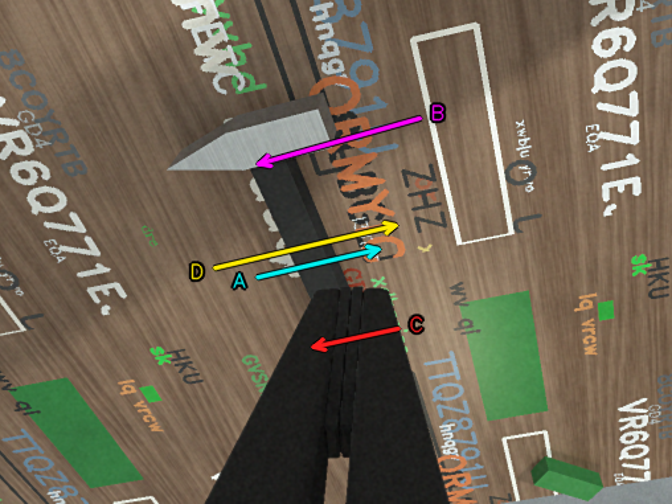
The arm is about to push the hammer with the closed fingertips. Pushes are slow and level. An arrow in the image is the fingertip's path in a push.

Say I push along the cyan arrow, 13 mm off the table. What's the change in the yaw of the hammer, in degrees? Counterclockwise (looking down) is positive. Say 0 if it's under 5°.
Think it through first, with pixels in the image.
The push goes from [257, 277] to [378, 249].
In the image, it goes mostly right.
The center of mass is at [272, 154].
The push's line passes below the center of mass.
Pushing right, below the center of mass, turns it counterclockwise.
Answer: 36
